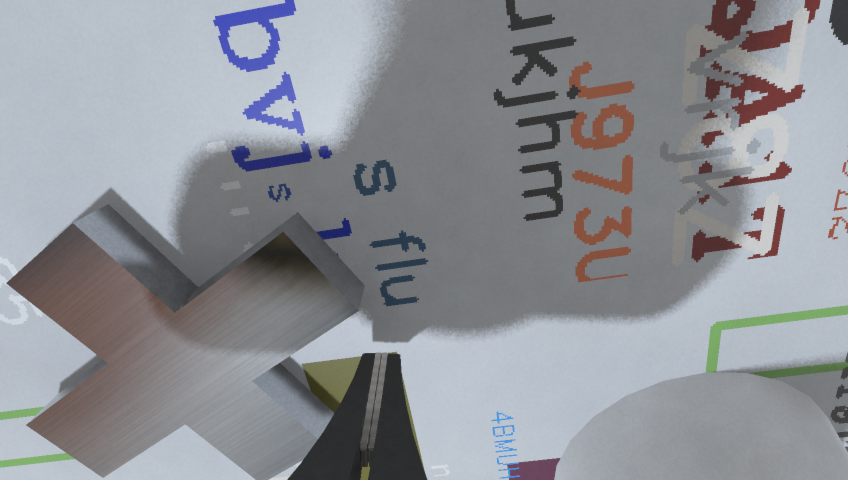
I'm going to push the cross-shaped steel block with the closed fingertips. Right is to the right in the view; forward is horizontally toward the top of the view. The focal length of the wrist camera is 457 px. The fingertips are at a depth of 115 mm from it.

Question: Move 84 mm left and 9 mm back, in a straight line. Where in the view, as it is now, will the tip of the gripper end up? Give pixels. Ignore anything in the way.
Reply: [63, 386]

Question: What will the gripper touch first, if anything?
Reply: The cross-shaped steel block

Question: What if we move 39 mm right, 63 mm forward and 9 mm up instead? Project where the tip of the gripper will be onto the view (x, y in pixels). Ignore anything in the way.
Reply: [582, 108]

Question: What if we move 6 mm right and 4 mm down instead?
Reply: [407, 351]

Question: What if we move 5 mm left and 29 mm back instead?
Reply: [369, 442]

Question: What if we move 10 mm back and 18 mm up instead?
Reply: [376, 446]
